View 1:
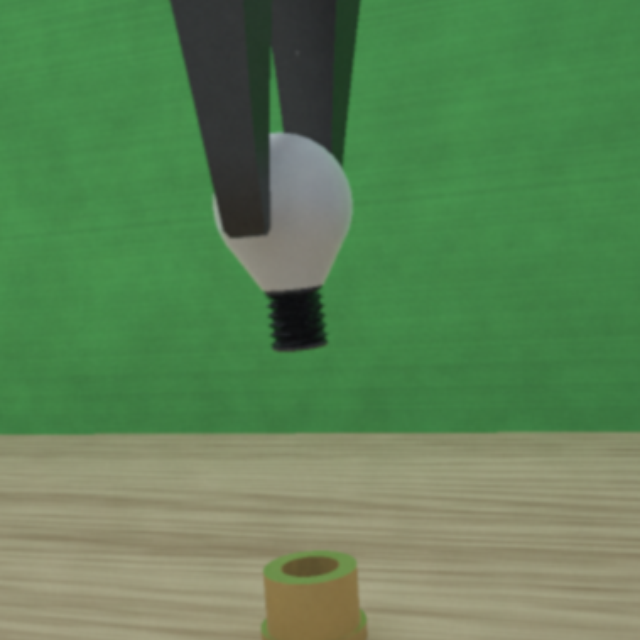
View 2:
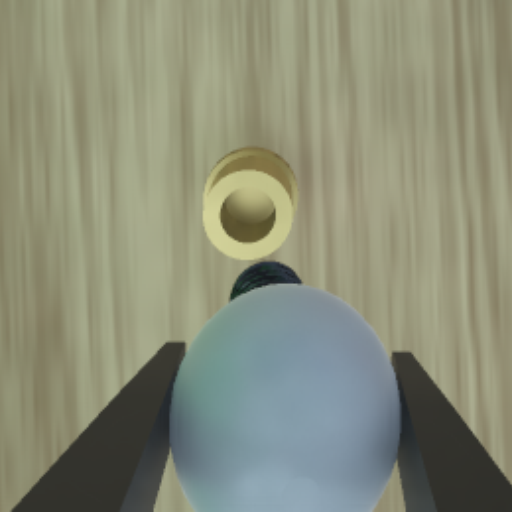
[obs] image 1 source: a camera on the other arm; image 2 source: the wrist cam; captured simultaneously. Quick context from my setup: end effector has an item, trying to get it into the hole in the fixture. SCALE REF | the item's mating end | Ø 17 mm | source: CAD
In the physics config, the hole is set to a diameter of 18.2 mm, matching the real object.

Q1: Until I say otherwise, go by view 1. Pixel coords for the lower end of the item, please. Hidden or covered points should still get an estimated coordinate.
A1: x=300, y=347

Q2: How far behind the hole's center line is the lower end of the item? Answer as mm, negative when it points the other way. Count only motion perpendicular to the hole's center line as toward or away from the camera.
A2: -9.7

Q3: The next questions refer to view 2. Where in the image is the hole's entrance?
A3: x=247, y=215

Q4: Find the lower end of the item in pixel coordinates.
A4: x=266, y=296

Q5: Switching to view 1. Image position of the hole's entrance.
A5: x=310, y=566

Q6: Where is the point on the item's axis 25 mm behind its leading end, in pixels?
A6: x=289, y=257

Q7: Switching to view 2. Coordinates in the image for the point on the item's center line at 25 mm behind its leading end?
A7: x=277, y=361

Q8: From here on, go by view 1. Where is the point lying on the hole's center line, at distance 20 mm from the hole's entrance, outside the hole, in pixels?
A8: x=305, y=502

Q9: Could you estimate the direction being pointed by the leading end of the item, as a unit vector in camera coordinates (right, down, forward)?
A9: [0.10, 0.97, 0.22]

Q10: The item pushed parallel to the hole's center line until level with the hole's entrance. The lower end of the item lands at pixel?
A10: x=315, y=577

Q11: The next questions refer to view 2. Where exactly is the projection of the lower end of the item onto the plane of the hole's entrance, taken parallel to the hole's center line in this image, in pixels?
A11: x=273, y=198

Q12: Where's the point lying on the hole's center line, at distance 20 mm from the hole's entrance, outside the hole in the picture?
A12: x=243, y=238

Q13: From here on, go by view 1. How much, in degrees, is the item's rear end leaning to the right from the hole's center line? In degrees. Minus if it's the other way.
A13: -3.0

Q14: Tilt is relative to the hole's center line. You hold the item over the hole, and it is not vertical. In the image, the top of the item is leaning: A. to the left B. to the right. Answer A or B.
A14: A

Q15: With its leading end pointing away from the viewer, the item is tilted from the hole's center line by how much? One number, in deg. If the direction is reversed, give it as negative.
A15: 5.7

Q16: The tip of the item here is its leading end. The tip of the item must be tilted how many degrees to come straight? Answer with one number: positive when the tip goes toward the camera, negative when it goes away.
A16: +5.7°

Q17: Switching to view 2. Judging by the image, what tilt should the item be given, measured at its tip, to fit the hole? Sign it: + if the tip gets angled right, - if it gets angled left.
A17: 6.4°

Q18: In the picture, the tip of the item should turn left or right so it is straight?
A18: right
